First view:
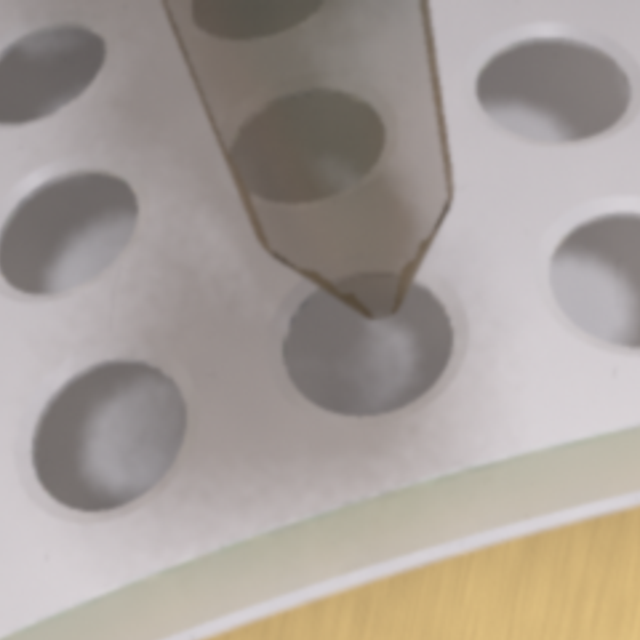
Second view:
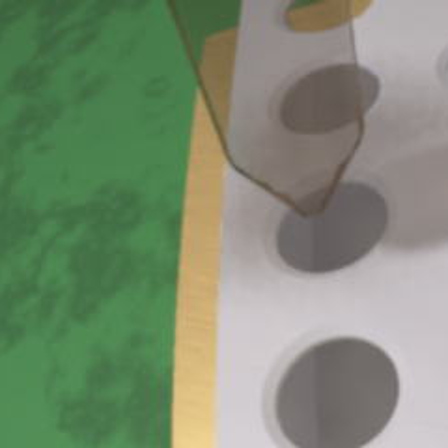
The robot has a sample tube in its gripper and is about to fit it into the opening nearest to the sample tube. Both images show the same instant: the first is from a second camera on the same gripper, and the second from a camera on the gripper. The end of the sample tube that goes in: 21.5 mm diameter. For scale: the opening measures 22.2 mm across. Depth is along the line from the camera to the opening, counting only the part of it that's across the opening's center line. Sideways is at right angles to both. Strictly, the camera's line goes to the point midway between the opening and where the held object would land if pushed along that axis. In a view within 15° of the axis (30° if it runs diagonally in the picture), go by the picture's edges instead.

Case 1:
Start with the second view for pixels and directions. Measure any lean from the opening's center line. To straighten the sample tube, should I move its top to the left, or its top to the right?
Top to the left
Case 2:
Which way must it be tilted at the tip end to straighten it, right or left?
right
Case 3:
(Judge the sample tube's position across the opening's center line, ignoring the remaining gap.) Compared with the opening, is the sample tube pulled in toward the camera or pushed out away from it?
Pulled in
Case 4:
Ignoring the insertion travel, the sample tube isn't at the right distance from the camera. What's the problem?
It's too close to the camera.
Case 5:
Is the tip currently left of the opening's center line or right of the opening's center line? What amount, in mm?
Left, 1.1 mm
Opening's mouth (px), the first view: [366, 336]
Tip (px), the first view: [379, 303]
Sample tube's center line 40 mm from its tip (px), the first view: [314, 57]
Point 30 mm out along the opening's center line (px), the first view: [338, 215]
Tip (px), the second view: [311, 206]
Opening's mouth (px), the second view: [327, 220]
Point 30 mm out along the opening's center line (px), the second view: [265, 119]
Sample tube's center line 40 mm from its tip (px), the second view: [268, 33]
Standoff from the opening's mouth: 8.4 mm
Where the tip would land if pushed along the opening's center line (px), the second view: [326, 230]
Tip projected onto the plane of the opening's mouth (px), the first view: [385, 332]
